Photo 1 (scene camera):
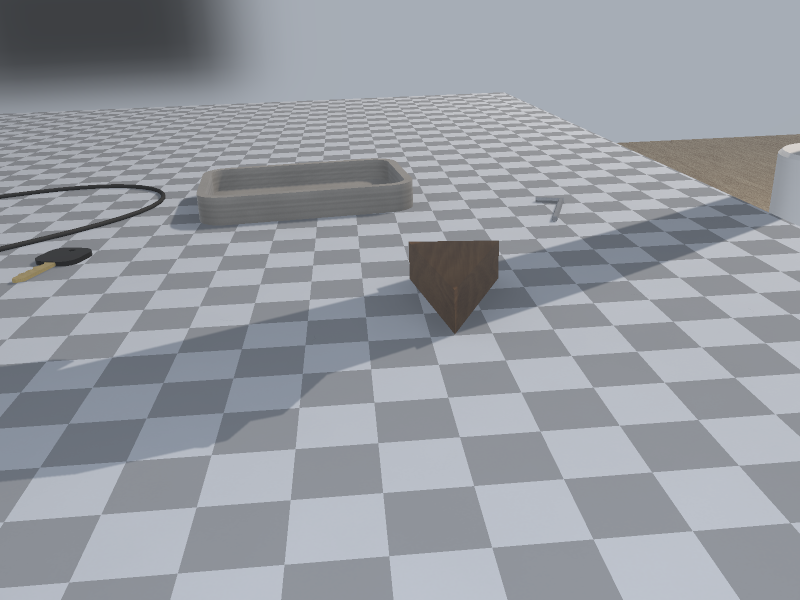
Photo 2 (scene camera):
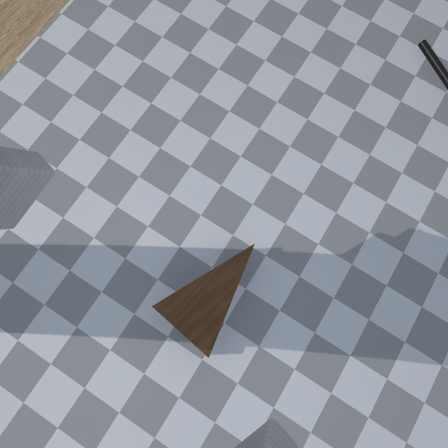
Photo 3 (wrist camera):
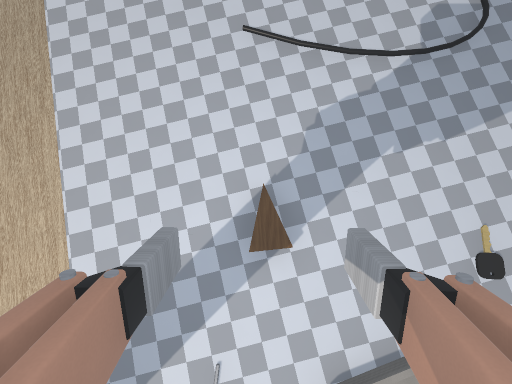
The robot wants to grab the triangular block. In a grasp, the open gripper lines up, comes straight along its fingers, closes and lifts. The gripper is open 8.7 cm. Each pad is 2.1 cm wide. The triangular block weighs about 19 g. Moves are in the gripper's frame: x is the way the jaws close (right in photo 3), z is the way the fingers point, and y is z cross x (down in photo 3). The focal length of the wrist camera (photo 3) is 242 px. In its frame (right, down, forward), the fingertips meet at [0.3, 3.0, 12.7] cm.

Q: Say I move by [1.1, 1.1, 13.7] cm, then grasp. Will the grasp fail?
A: No.
